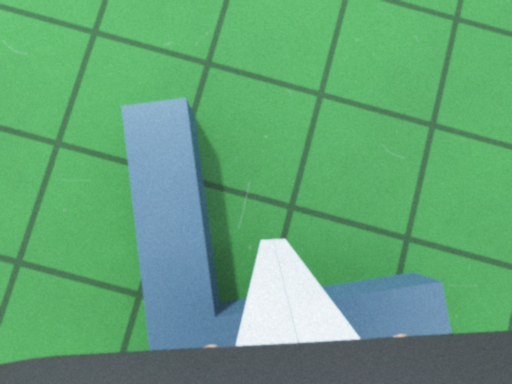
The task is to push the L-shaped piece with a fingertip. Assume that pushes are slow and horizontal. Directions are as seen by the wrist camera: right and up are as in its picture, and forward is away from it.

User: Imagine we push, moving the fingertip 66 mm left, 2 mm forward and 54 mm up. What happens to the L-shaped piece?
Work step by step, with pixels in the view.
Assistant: The push goes from (272, 256) to (108, 122).
In the view, it goes mostly left.
The center of mass is at (244, 277).
The push's line passes above the center of mass.
Pushing left, above the center of mass, turns it counterclockwise.
Answer: It slides, and turns counterclockwise by about 20° (seen from above).
